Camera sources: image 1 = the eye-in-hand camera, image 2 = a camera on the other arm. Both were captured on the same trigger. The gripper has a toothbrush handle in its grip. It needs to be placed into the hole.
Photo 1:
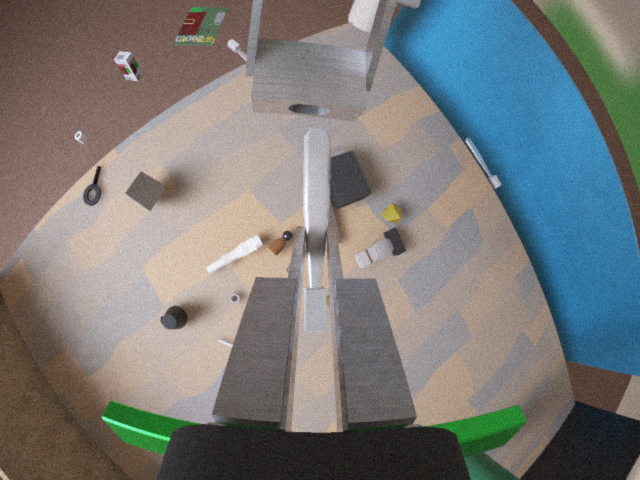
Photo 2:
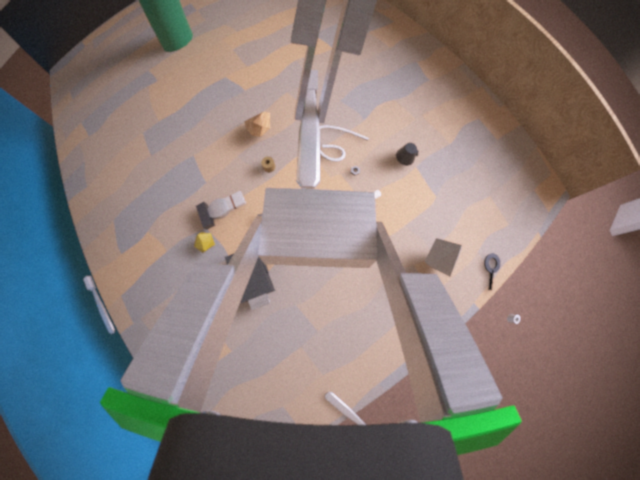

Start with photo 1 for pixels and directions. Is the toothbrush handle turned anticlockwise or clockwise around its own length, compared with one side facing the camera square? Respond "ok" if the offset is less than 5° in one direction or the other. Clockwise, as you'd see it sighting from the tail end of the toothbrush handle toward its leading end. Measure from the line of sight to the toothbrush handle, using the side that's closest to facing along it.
Clockwise

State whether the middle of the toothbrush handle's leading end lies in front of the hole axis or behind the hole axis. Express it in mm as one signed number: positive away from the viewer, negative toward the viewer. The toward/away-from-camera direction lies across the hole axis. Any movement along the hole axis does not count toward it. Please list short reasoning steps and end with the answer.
Photo 1: leading end at (317, 129), hole at (308, 109)
Photo 2: leading end at (308, 187), hole at (318, 197)
Let g be the gap along the axis, d the offset away from photo 1's camera, and s the offset to the right in photo 1
s ≈ 5.2 mm
In photo 1 it looks 10.3 mm out along the axis: 0.92 g + 0.4 d - 0.01 s = 10.3
In photo 2 it looks 5.7 mm out along the axis: 0.9 g - 0.44 d + 0.07 s = 5.7
Solving: g = 8.7 mm, d = 5.8 mm
Answer: 5.8

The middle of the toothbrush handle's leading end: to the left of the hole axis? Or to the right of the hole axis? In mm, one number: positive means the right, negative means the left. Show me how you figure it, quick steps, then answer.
Leading end at (317, 129), hole at (308, 109)
Gap along the axis ≈ 8.8 mm
Pushed straight in, it lands at (318, 114)
Its miss has a component of 9.9 px to the right
Scale that way ≈ 1.88 px/mm
Offset = 9.9 / 1.88 = 5.3 mm
Answer: 5.3

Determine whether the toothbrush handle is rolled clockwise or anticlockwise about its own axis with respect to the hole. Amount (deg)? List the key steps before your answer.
Across its leading end, its midline runs from (309, 128) to (325, 129)
Matched to the hole, that would run from (309, 128) to (325, 129)
So it's rolled about 0°
Answer: 0°

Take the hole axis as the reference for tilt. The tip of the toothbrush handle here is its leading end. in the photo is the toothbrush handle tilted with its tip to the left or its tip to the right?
left

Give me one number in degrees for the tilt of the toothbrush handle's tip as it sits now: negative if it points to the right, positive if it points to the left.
+2°

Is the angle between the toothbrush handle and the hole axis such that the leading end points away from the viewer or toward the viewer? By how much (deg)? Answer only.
Toward, 2°

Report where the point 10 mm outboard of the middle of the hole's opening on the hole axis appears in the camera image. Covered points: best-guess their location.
(307, 127)

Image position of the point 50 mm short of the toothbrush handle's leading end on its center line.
(316, 221)

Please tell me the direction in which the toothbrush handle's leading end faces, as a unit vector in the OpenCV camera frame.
[0.01, -1.00, -0.08]

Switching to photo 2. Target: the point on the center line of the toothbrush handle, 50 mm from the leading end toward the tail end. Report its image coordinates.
(309, 124)

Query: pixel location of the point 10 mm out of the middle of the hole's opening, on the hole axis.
(318, 181)

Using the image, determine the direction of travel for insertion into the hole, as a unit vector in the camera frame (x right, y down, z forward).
[-0.03, 0.95, -0.30]

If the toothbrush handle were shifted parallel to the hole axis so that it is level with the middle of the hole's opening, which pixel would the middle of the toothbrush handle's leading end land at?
(307, 200)

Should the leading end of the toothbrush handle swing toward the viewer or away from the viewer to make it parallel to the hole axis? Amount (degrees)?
Away, 1°
